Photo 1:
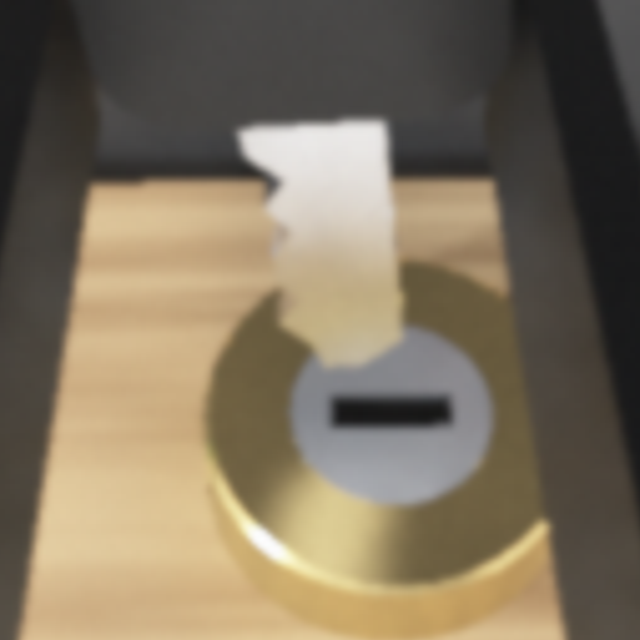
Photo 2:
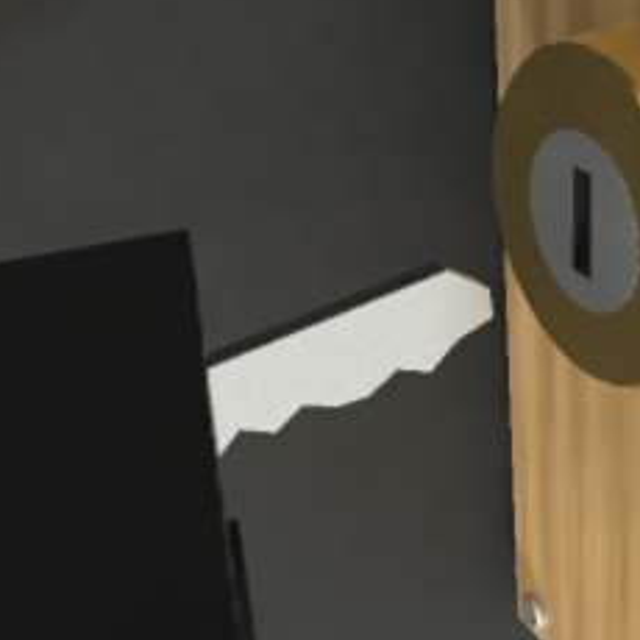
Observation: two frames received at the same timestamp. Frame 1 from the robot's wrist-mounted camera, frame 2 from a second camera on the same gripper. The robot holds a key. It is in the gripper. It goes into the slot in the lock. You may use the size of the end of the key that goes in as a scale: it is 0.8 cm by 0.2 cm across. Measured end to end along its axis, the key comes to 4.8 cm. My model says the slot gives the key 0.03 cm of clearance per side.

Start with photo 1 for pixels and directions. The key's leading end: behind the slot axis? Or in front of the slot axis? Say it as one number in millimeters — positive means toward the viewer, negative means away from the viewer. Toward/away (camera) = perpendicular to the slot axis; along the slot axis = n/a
0.5
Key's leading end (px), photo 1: (343, 352)
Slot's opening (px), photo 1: (391, 411)
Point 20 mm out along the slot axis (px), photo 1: (405, 249)
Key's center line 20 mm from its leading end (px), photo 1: (318, 173)
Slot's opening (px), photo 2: (581, 222)
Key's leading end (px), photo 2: (484, 297)
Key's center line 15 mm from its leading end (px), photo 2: (301, 373)
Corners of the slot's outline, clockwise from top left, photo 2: (571, 163), (591, 173), (591, 280), (572, 268)
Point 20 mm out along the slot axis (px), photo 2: (333, 300)
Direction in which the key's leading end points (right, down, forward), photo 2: [0.92, -0.38, 0.08]
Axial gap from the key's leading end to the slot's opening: 8.2 mm
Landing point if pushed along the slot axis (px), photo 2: (582, 266)
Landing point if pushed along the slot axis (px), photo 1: (340, 414)

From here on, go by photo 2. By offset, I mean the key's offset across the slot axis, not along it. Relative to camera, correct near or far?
Near

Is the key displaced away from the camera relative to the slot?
Yes
